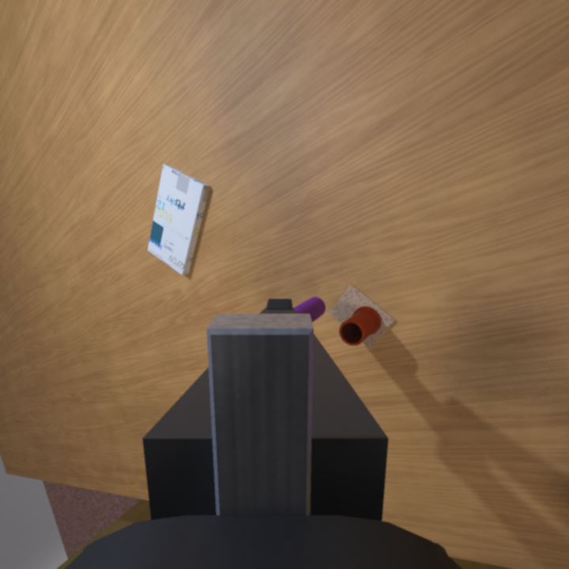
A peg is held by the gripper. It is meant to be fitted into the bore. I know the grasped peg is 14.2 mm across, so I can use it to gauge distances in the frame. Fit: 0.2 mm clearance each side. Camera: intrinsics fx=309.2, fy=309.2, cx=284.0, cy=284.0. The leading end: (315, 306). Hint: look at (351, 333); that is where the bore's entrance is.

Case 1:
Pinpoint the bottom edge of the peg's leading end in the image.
(315, 316)

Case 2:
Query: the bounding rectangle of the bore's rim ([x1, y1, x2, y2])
[341, 322, 362, 343]

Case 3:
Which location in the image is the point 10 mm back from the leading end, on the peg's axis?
(310, 310)

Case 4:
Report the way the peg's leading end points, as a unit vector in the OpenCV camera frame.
[0.46, -0.18, 0.87]

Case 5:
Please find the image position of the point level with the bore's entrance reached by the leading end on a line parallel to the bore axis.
(318, 305)

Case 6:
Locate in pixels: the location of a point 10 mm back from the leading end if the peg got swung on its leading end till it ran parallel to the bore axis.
(309, 310)

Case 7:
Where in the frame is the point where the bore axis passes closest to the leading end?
(349, 334)

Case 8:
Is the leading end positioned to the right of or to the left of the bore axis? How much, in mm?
left, 24.7 mm

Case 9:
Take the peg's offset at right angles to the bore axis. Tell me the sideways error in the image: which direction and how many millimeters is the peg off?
Left, 24.7 mm

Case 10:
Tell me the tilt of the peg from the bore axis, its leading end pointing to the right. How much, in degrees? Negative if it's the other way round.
-5

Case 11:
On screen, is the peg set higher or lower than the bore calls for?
higher

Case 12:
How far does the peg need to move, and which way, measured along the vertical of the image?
15.4 mm toward the bottom
